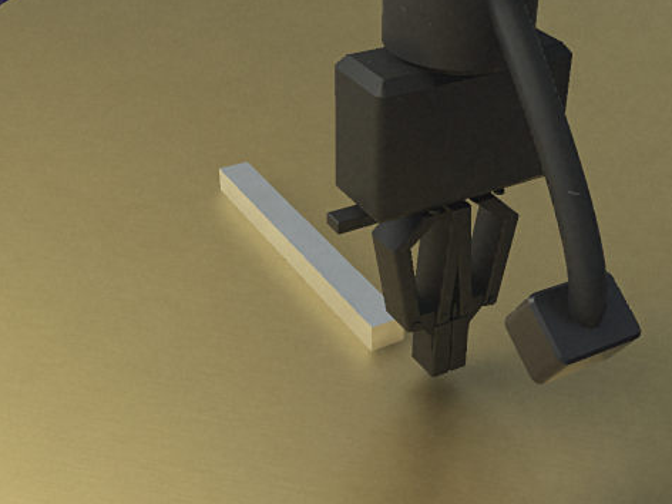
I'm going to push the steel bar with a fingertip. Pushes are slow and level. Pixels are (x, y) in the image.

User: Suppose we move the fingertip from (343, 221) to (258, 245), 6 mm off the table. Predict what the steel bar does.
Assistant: It slides, and turns counterclockwise by about 25° (seen from above).
